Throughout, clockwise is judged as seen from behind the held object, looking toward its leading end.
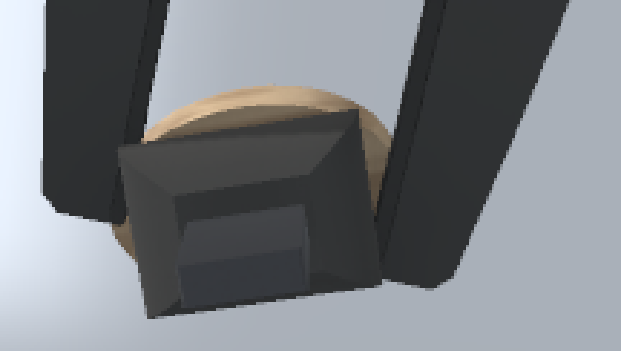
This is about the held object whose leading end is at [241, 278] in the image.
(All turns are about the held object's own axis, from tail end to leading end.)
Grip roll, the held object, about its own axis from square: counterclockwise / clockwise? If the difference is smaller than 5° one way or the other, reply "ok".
clockwise

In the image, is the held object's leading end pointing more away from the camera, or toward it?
toward
